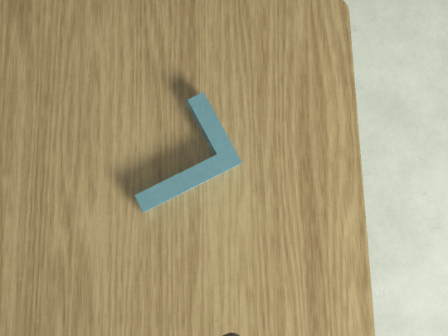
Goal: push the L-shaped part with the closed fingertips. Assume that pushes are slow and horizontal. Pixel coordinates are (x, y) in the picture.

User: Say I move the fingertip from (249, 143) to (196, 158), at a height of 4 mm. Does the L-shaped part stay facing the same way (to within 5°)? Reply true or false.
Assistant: true
